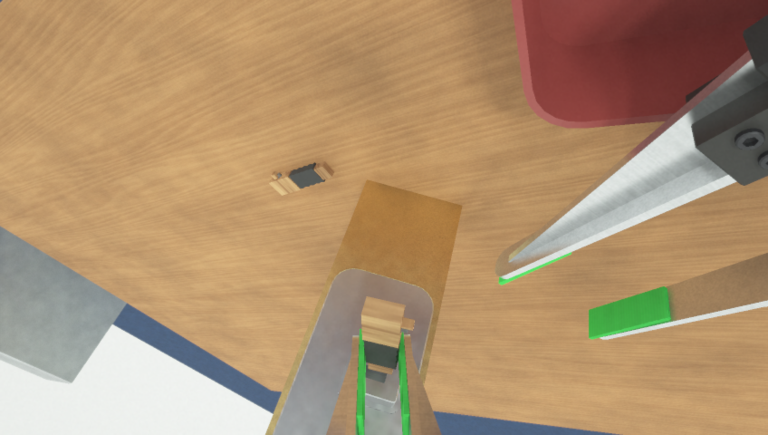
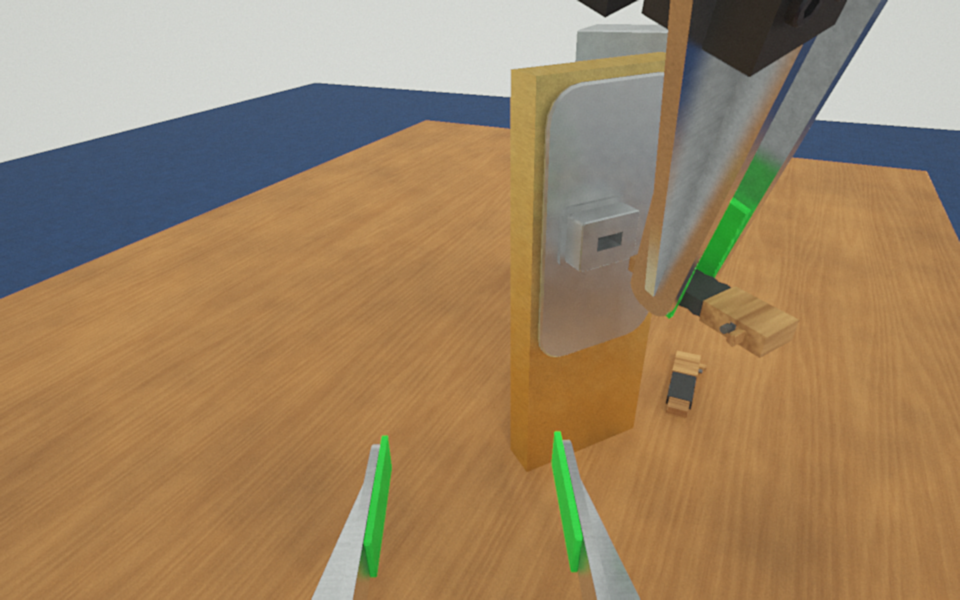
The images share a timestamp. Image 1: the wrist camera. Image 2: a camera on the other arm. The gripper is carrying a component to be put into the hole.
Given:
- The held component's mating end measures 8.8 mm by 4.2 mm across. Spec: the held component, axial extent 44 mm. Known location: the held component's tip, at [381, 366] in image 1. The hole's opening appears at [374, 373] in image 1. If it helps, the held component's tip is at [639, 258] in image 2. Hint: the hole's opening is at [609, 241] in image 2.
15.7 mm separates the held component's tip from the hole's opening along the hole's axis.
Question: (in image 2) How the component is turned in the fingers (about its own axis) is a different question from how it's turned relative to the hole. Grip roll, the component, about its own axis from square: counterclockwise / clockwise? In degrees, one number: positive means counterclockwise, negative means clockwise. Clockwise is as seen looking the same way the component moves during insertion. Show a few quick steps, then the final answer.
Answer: Across its leading end, its midline runs from [638, 264] to [640, 252]
Square in the fingers, that would run from [640, 264] to [639, 253]
So it's rolled about 15° clockwise
=> -15

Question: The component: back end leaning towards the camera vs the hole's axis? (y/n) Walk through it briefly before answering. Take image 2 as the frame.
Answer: Leading end at [639, 258]
30 mm back along its center line: [728, 309]
If it were straight, that would be at [722, 308]
The difference has a component of 6.6 px away from the camera
At about 2.28 px/mm, that's 6.6 / 2.28 = 2.9 mm
Its back end leans asin(2.9 / 30) = 6° that way, so its leading end points towards the camera
=> no

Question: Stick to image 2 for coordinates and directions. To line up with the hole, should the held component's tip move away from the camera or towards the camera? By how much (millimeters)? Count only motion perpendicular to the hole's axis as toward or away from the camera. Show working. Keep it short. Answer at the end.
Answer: Image 2: leading end at [639, 258], hole at [609, 241]
Image 1: leading end at [381, 366], hole at [374, 373]
Let g be the gap along the axis, d the offset away from image 2's camera, and s the offset downward in image 2
s ≈ -0.2 mm
In image 2 it looks 9.7 mm out along the axis: 0.72 g + 0.69 d = 9.7
In image 1 it looks 1.6 mm across the axis (right is positive): -0.79 d + 0.61 s = 1.6
Solving: g = 15.6 mm, d = -2.2 mm
=> away, 2.2 mm
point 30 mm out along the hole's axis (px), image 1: [381, 347]
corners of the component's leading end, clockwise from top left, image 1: [371, 358], [393, 364], [391, 374], [368, 369]
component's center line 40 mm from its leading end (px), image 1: [383, 315]
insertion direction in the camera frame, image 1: [-0.09, 0.58, 0.81]
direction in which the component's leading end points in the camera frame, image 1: [-0.02, 0.63, 0.77]
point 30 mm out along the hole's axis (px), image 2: [679, 283]
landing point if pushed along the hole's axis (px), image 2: [606, 238]
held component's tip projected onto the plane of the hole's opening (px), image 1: [377, 378]

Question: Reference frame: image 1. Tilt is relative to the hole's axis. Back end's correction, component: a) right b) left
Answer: a

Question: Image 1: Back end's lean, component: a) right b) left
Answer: b
